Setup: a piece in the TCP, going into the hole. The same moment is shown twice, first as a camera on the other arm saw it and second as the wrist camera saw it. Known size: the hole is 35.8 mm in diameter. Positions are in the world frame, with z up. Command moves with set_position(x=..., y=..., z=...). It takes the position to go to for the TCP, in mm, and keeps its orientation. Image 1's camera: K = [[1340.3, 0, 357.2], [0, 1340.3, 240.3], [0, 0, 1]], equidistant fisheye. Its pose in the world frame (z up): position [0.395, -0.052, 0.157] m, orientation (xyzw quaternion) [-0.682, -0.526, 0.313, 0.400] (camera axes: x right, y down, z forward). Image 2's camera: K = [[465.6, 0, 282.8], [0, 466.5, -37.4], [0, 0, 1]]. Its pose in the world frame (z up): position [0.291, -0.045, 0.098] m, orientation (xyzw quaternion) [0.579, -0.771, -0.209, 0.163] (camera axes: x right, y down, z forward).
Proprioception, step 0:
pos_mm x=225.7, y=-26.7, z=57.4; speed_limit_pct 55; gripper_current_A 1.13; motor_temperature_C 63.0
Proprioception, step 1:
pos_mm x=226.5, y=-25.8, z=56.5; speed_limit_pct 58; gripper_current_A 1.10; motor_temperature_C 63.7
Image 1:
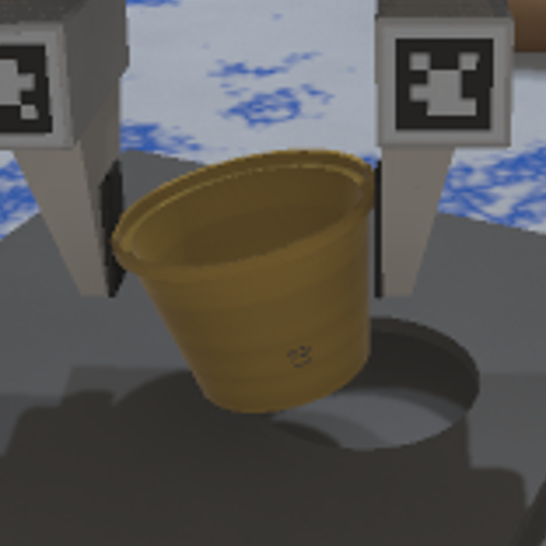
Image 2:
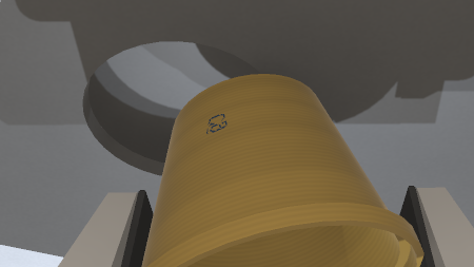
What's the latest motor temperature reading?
63.7 C
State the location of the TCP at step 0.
x=225.7, y=-26.7, z=57.4
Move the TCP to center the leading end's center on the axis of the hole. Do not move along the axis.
set_position(x=228.9, y=-14.0, z=56.5)
